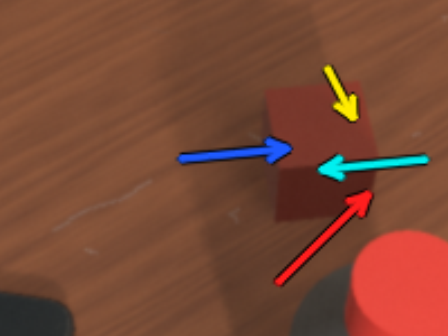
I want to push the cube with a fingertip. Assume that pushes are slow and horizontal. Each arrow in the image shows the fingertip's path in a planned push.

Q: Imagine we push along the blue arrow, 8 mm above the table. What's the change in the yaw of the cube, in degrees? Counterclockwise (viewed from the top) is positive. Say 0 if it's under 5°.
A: -20
